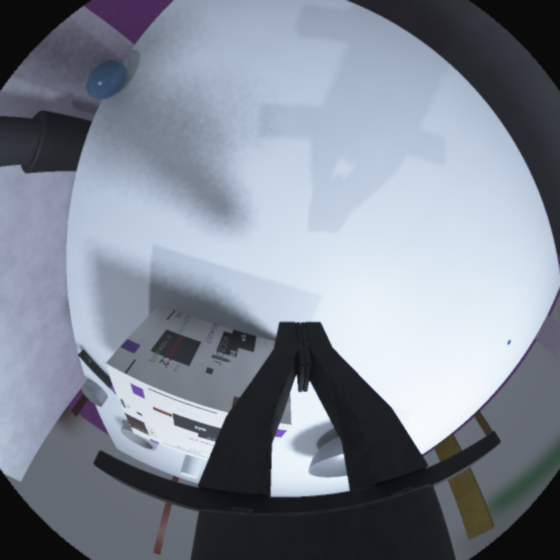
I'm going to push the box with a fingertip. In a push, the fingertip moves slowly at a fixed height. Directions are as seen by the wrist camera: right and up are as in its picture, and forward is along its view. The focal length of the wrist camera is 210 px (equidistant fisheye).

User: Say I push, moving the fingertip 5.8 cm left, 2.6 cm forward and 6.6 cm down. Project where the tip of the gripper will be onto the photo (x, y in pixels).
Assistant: (214, 406)

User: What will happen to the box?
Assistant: It slides along with almost no turn.

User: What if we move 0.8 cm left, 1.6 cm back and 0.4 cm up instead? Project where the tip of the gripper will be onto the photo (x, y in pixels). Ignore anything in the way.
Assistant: (283, 335)

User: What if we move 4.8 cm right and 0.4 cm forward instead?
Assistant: (381, 329)
